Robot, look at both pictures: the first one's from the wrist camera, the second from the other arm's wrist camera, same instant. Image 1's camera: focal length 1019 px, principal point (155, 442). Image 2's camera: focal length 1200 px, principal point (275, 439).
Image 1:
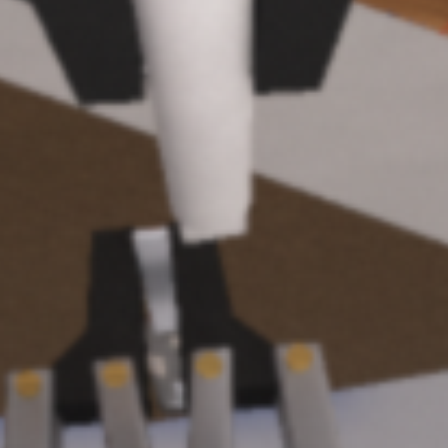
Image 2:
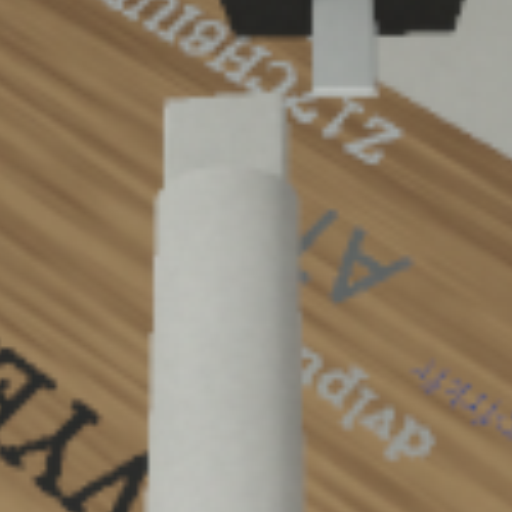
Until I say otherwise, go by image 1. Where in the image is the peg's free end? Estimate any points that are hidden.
(149, 232)
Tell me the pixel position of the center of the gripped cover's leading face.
(212, 221)
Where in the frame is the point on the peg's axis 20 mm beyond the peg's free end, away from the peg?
(140, 180)
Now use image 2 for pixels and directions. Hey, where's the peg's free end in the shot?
(343, 94)
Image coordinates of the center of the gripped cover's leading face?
(228, 114)
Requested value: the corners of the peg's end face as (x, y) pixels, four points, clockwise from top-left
(311, 91), (376, 89), (375, 98), (312, 99)
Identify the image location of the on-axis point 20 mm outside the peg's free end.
(345, 289)
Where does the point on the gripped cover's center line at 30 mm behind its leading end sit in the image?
(226, 412)
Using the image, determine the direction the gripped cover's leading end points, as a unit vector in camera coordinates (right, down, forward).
[-0.01, -0.92, 0.39]
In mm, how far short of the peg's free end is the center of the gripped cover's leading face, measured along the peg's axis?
2 mm
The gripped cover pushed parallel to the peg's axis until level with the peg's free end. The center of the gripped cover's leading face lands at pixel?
(228, 98)
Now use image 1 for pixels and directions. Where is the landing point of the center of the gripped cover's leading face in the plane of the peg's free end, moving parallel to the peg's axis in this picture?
(212, 225)
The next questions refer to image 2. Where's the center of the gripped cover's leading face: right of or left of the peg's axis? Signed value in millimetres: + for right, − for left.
-11
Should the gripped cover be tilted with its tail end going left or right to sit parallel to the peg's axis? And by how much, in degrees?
Left, 1°
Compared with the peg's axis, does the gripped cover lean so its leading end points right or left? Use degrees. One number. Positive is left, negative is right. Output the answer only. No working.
1
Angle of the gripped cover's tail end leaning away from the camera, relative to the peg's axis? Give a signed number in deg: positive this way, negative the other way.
-2
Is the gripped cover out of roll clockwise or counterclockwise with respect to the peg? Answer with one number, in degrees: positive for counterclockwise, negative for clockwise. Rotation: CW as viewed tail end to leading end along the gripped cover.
3
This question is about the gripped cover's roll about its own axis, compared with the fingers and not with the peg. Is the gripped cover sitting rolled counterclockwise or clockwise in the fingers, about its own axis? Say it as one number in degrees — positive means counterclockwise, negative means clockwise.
6
